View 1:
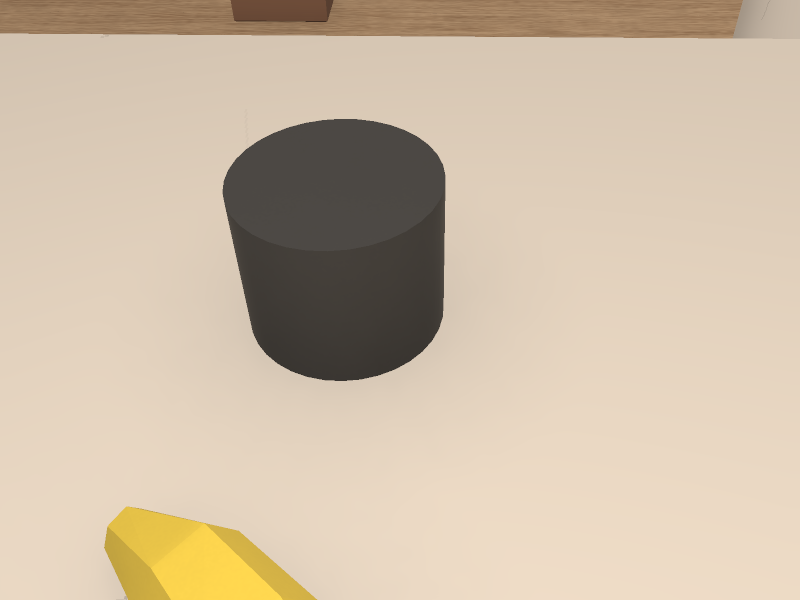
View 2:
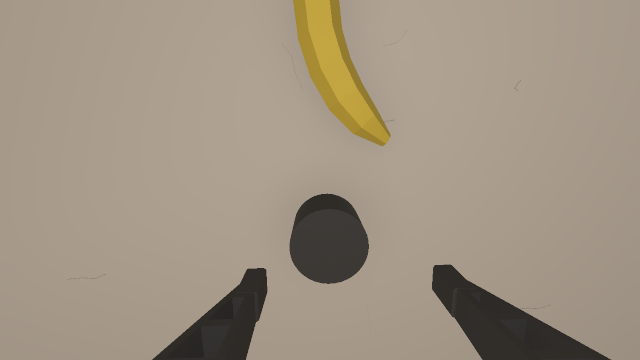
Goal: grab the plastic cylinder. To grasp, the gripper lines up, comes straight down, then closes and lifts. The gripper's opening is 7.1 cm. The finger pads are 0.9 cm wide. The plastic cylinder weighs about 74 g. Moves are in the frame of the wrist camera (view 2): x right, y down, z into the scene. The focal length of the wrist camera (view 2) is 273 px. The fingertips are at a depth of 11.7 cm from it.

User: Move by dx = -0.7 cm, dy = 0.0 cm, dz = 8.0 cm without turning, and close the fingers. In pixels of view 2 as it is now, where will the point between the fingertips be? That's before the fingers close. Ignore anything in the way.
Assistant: (328, 238)

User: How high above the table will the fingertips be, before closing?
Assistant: 1.7 cm

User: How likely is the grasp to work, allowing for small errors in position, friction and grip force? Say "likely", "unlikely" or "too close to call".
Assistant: likely
